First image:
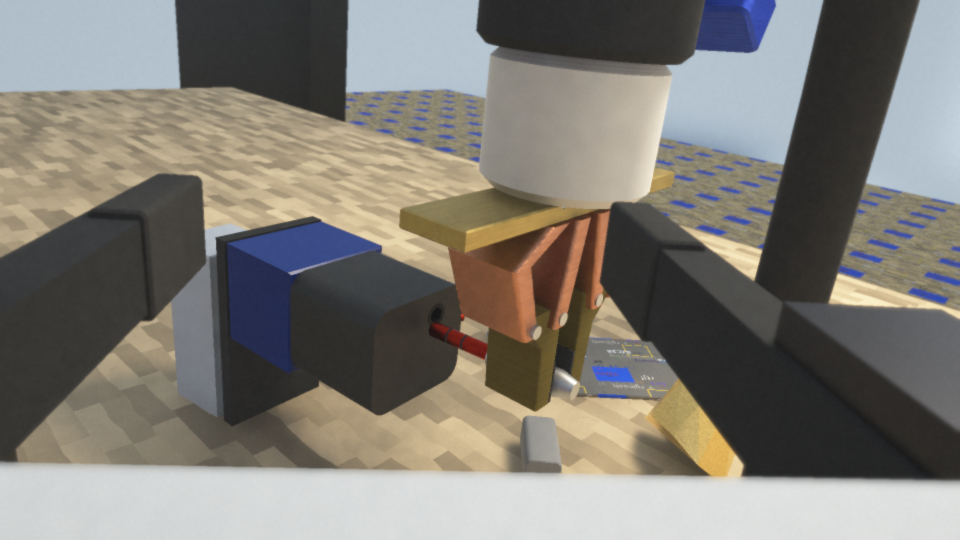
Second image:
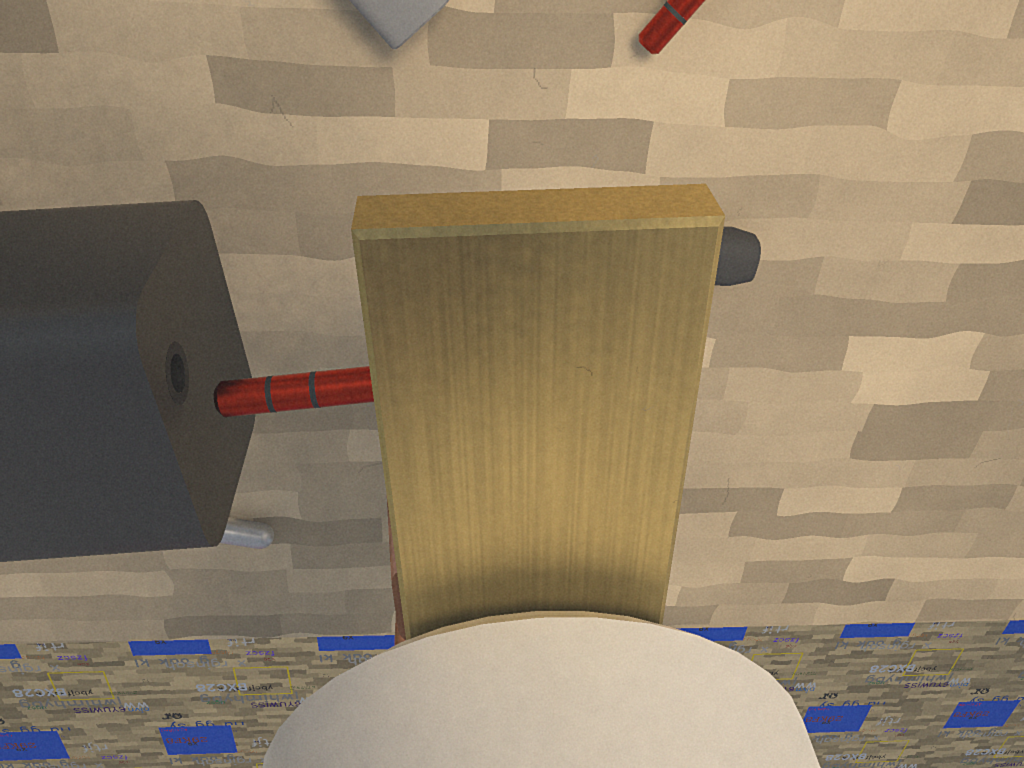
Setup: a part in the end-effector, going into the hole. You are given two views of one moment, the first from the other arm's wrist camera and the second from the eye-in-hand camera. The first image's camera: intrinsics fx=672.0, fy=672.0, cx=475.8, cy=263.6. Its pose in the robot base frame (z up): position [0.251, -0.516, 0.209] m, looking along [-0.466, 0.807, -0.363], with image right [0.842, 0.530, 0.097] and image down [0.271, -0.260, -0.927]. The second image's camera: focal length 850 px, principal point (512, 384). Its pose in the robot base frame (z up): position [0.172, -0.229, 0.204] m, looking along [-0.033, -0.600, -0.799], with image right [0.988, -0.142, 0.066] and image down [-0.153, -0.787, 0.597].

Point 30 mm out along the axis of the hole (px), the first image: (493, 340)
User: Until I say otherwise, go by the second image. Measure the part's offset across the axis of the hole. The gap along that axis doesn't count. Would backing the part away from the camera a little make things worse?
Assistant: Yes
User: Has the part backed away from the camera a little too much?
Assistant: Yes
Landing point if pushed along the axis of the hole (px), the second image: (191, 401)
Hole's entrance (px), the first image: (436, 314)
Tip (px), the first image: (432, 328)
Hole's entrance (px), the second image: (177, 373)
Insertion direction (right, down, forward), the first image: [-0.78, -0.30, 0.55]
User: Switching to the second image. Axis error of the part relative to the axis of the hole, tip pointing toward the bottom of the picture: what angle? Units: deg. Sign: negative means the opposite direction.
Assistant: +2
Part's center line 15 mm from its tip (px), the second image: (304, 390)
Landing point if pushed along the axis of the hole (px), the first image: (423, 324)
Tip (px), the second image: (218, 399)
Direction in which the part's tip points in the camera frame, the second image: [-0.99, 0.10, -0.01]
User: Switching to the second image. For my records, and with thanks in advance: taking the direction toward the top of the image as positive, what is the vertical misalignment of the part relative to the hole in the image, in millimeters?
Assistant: -5 mm
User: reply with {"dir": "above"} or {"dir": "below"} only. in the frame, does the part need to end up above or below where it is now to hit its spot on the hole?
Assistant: {"dir": "above"}
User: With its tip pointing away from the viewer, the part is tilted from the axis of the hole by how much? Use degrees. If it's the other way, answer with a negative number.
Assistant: +1
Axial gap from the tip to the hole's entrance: 5 mm
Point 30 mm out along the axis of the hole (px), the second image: (359, 361)
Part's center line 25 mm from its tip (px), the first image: (482, 350)
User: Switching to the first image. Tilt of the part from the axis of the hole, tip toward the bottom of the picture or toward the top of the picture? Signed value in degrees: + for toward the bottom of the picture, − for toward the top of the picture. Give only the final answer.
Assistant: +1
